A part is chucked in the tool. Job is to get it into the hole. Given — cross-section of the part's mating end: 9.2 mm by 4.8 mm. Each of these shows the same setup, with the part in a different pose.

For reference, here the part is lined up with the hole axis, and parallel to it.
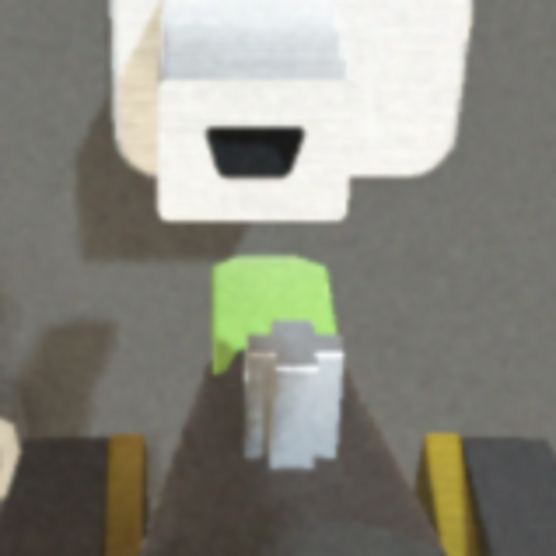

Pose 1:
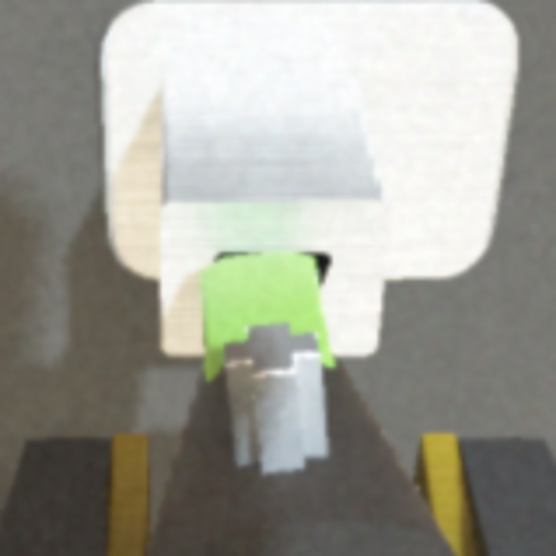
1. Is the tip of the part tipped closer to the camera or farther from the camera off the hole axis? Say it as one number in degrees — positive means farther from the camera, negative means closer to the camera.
-1

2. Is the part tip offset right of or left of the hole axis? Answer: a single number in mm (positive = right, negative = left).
-1.2

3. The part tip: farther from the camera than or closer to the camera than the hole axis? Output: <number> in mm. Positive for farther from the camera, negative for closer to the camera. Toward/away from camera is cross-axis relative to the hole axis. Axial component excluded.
-1.4

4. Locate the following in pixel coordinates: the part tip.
x=256, y=269

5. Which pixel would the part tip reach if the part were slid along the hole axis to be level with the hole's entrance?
x=256, y=268

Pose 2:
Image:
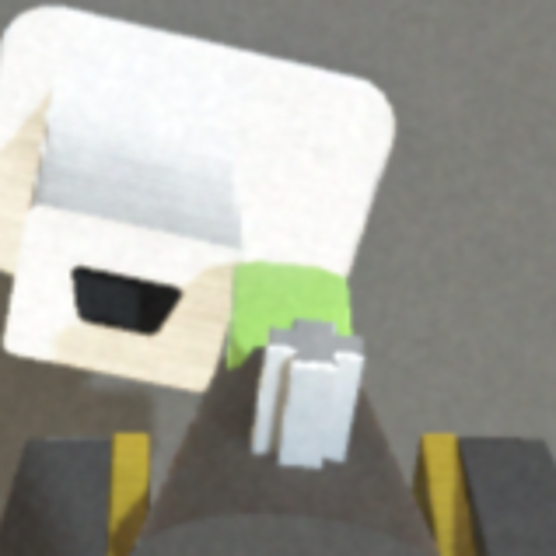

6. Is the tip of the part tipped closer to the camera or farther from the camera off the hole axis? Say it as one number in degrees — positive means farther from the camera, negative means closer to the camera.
1

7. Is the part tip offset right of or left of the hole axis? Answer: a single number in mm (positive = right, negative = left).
13.8

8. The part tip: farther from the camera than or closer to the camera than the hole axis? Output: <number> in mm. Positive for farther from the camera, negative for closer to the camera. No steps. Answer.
-3.1

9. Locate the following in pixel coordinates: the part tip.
x=285, y=277

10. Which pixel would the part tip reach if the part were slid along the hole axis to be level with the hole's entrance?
x=284, y=266

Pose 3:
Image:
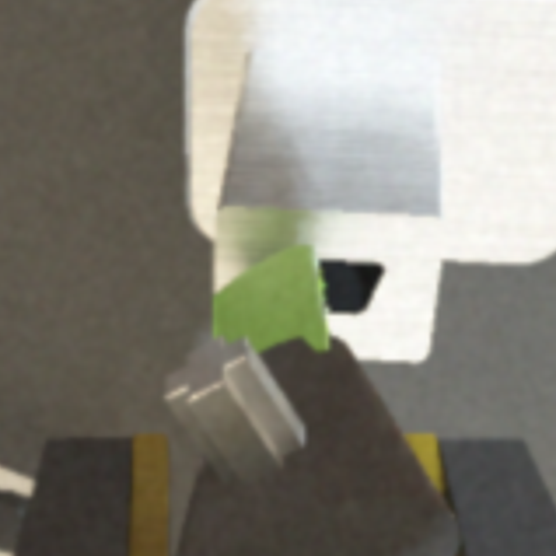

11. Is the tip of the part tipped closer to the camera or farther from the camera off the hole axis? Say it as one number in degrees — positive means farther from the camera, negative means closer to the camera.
6

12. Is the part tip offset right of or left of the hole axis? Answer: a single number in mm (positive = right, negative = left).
-4.4

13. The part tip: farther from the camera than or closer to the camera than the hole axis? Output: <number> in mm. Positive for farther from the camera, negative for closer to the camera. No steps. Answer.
-1.2

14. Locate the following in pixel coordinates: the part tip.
x=272, y=273

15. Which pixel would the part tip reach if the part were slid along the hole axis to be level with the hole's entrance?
x=273, y=269

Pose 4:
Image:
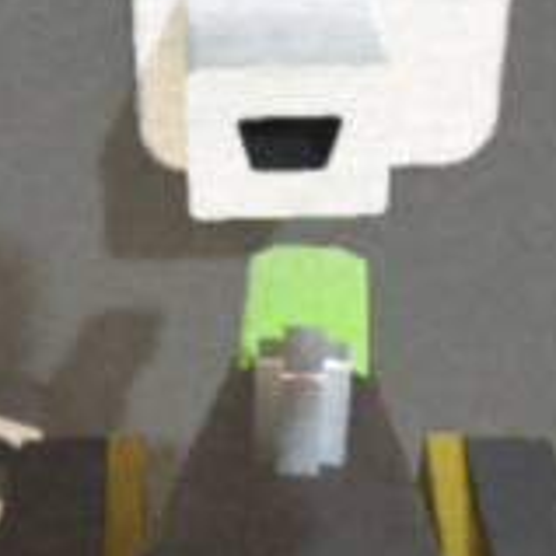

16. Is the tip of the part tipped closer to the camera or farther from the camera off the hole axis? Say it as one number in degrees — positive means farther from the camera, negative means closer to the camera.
-1

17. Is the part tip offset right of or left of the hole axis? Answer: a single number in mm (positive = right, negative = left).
0.2

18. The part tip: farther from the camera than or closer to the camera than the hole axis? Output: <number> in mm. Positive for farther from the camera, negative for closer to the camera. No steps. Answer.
2.2

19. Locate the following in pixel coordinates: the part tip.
x=307, y=263

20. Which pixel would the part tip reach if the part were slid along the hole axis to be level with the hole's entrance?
x=294, y=166
